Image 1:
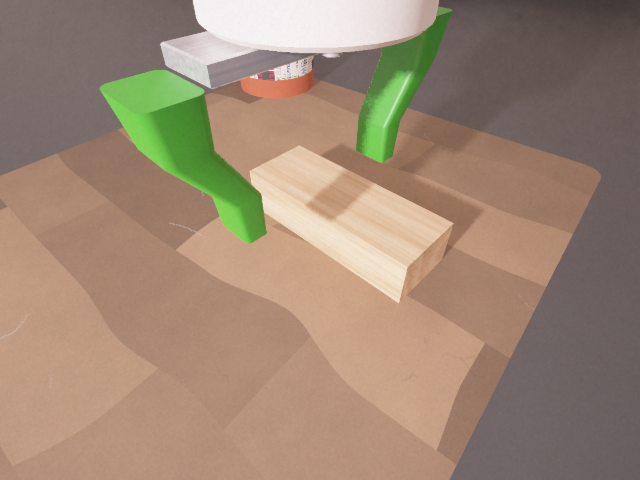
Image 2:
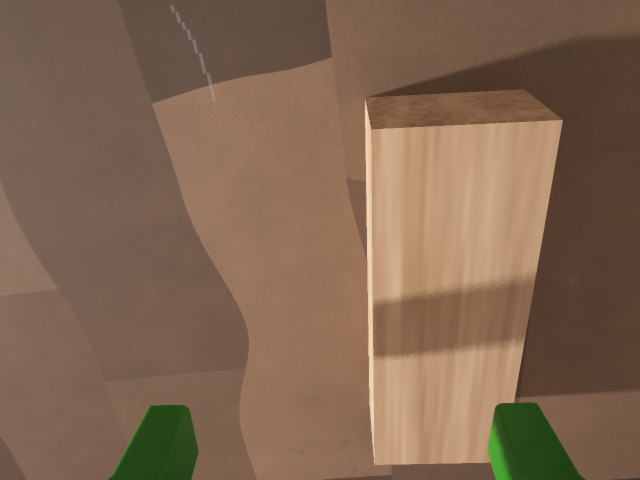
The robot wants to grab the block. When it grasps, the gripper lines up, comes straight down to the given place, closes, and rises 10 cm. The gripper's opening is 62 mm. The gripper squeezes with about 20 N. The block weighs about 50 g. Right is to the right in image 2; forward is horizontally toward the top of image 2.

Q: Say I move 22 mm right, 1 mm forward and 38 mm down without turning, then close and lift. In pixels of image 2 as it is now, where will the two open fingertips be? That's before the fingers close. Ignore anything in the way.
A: [305, 315] and [536, 312]

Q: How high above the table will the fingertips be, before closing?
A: 8 mm

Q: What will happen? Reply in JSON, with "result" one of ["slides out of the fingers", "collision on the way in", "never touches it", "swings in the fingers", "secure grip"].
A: {"result": "secure grip"}

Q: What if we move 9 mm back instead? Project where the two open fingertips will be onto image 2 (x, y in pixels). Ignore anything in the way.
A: [199, 458] and [484, 457]

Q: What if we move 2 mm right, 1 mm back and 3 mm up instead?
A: [201, 446] and [505, 445]
